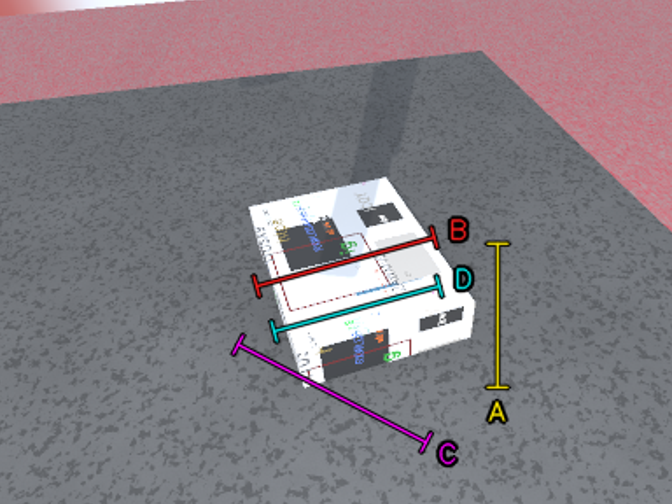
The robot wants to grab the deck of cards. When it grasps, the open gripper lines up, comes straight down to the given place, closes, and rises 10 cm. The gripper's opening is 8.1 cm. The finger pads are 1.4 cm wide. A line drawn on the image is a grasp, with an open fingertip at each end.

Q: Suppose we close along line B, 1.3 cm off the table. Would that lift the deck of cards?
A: Yes.
